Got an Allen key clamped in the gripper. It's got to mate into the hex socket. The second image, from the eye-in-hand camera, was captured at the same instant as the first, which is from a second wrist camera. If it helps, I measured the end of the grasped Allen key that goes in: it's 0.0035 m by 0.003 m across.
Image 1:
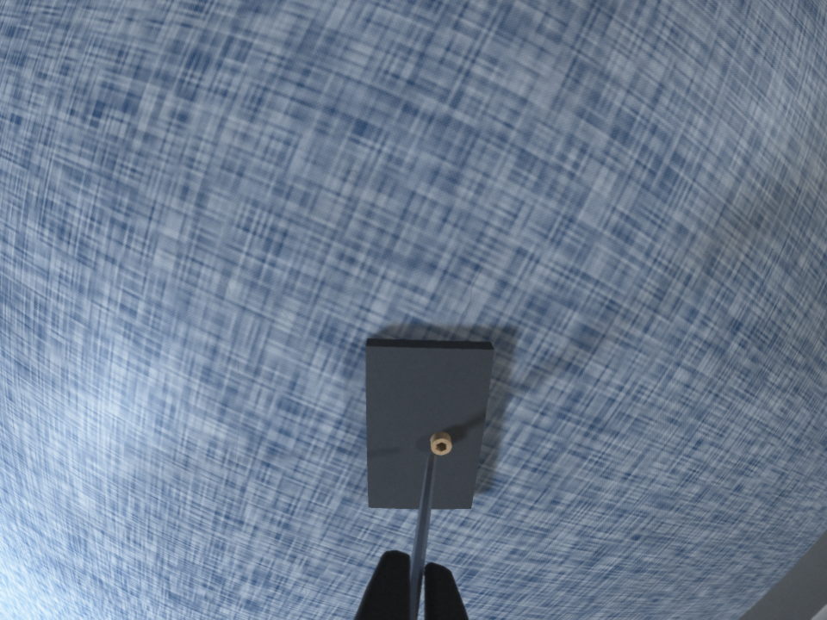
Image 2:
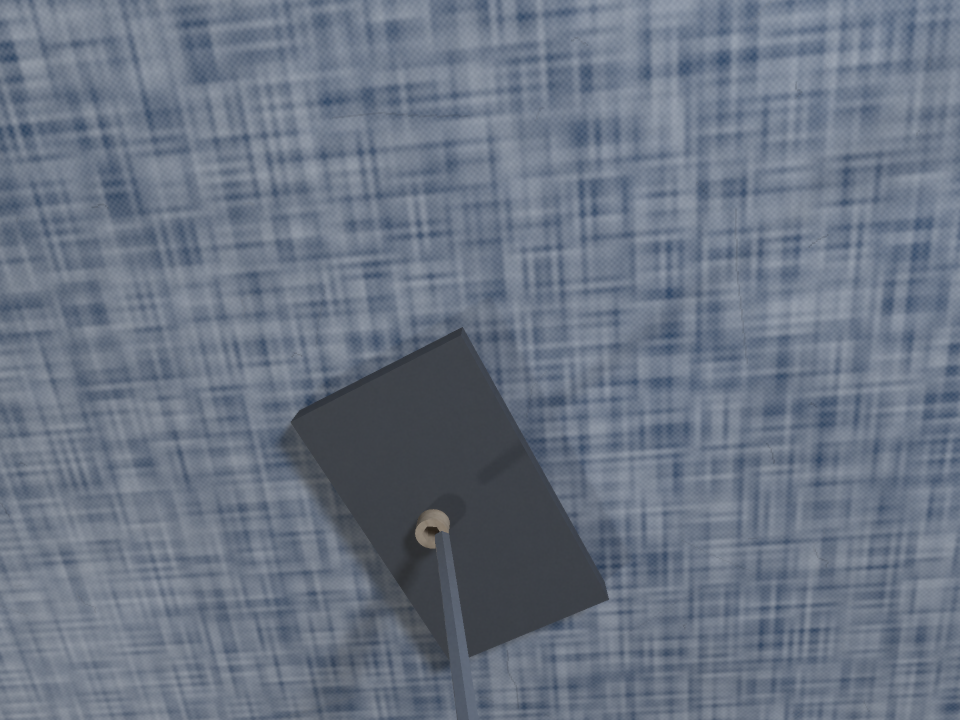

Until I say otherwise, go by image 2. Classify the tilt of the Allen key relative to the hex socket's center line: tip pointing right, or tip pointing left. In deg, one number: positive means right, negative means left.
-9.9

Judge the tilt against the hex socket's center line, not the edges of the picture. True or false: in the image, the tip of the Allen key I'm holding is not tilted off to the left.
False

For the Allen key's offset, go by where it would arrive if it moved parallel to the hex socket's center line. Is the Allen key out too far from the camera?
No

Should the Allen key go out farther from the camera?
Yes

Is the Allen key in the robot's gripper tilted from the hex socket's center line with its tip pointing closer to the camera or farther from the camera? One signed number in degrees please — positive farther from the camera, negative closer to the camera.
-1.1

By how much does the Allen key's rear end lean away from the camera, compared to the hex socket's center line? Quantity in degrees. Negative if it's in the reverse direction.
1.1

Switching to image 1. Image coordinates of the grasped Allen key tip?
(431, 457)

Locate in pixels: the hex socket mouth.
(441, 447)

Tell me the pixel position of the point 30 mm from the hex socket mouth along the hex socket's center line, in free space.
(448, 506)

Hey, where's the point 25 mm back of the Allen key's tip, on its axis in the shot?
(426, 500)

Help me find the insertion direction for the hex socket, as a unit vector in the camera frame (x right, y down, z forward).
[-0.02, -0.33, 0.94]

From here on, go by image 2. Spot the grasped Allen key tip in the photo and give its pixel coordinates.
(441, 537)

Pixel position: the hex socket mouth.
(431, 534)

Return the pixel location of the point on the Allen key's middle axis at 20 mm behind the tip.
(451, 602)

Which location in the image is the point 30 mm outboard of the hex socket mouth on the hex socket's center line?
(415, 629)

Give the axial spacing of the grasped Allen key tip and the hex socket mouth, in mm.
5.0

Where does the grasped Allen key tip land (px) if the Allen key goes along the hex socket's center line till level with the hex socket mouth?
(443, 524)

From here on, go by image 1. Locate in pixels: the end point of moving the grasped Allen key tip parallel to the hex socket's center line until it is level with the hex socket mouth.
(431, 449)
